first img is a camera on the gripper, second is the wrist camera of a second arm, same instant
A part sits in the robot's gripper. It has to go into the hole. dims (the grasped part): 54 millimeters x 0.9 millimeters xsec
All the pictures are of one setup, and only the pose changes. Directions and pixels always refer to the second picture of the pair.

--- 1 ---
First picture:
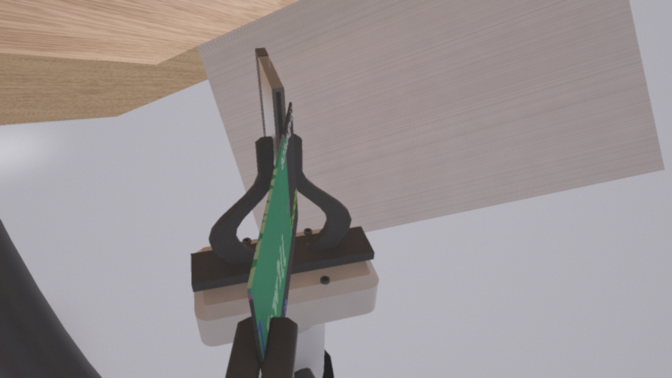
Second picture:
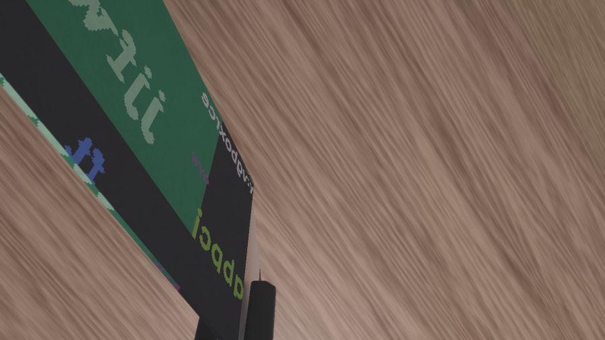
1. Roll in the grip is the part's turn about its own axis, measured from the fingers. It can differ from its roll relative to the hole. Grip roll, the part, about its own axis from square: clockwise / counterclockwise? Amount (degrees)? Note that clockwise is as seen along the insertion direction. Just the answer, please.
0°
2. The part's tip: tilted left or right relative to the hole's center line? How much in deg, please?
Right, 17°
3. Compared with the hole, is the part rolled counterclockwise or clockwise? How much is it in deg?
0°

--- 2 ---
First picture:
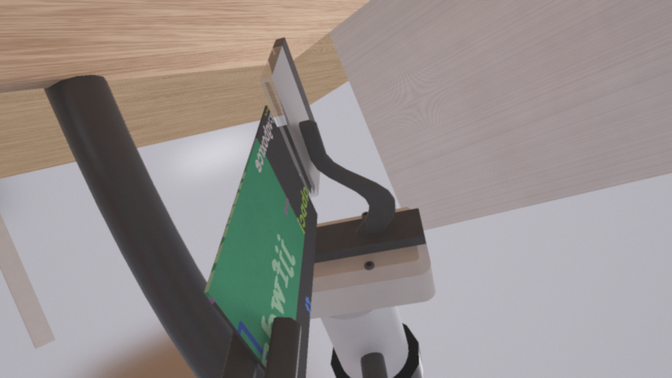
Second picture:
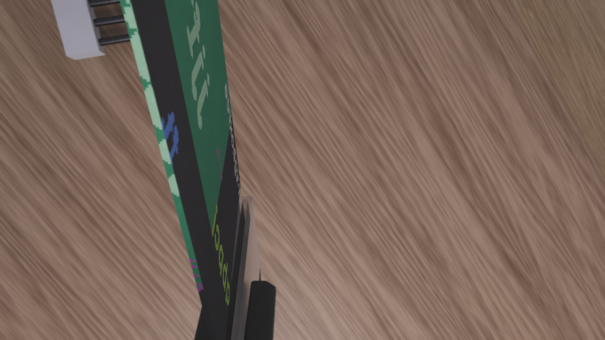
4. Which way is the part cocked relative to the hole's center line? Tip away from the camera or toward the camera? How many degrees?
0°
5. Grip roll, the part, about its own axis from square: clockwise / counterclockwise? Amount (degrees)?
Counterclockwise, 19°
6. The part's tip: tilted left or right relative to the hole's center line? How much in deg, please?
0°
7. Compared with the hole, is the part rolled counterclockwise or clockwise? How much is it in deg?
Counterclockwise, 2°

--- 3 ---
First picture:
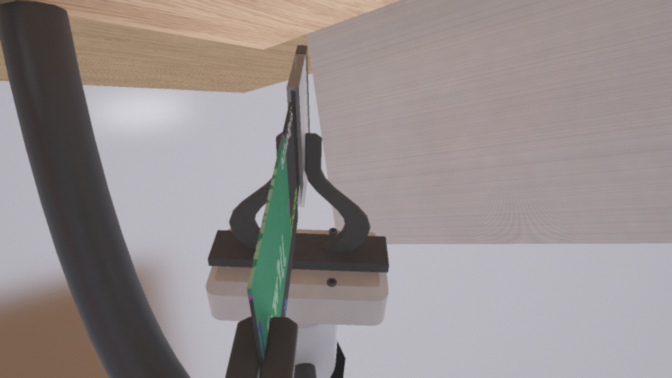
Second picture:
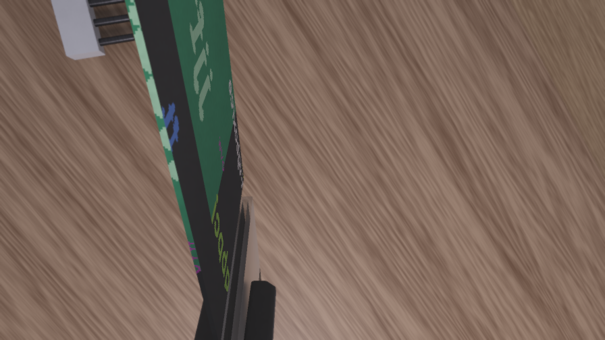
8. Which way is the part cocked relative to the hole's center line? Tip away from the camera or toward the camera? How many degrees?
0°
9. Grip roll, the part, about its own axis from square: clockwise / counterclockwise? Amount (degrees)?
0°
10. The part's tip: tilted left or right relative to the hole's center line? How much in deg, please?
0°
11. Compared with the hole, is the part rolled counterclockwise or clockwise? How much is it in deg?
0°

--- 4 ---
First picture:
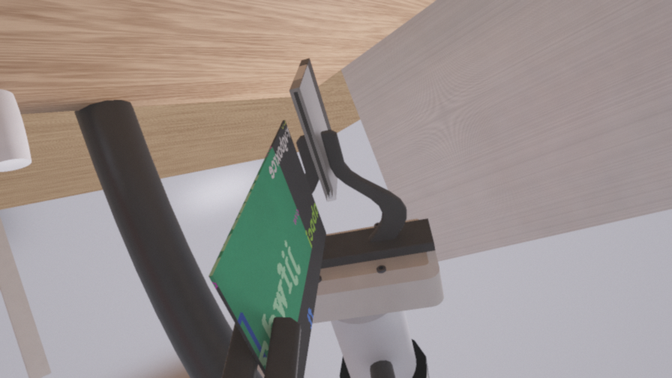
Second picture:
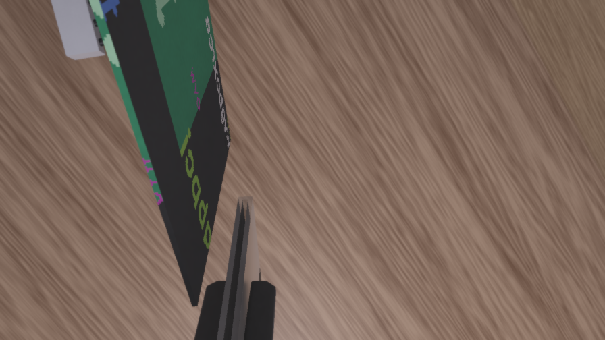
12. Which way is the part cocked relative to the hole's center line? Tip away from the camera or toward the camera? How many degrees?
Toward, 1°
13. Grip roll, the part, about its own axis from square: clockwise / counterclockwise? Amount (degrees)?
Counterclockwise, 17°
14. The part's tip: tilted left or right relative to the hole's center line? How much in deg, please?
Right, 2°
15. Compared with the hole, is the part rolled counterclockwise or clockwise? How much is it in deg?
Counterclockwise, 1°

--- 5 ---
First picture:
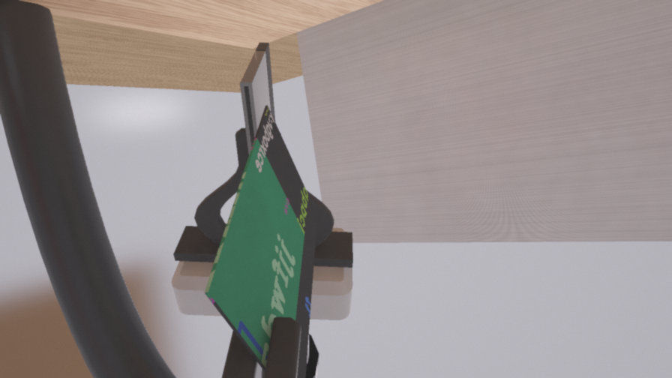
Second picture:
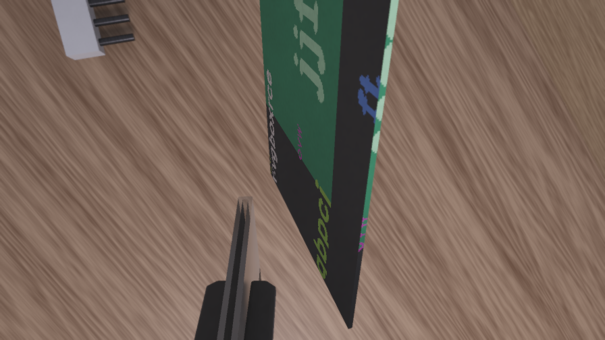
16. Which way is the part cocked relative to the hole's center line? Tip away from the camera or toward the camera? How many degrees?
0°
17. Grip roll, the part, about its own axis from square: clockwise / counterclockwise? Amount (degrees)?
Counterclockwise, 19°
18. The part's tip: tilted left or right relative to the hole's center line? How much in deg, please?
0°
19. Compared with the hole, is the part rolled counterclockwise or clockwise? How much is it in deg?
Counterclockwise, 19°

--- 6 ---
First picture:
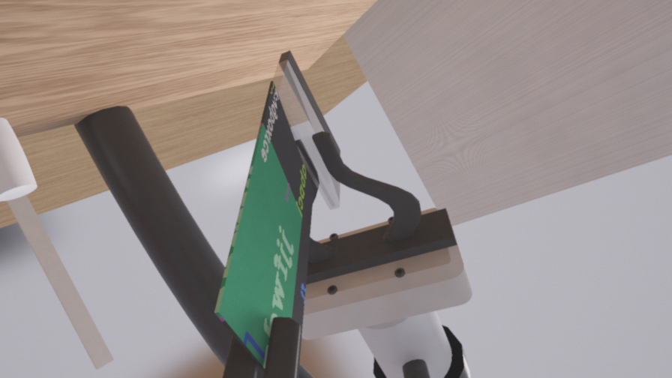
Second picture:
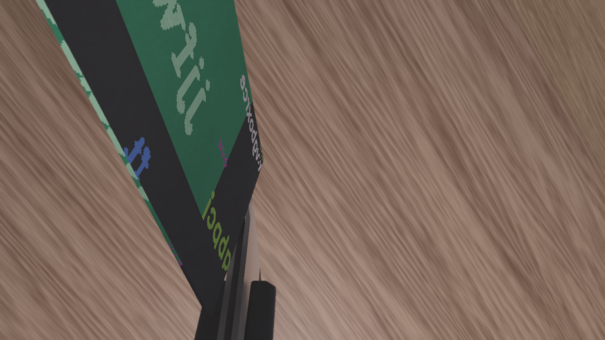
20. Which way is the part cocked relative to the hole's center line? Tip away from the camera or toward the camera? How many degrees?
Away, 7°
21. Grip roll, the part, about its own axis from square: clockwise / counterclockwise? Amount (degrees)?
Counterclockwise, 13°
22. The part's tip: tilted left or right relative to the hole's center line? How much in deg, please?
Right, 5°
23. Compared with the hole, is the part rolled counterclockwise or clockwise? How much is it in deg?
Clockwise, 11°
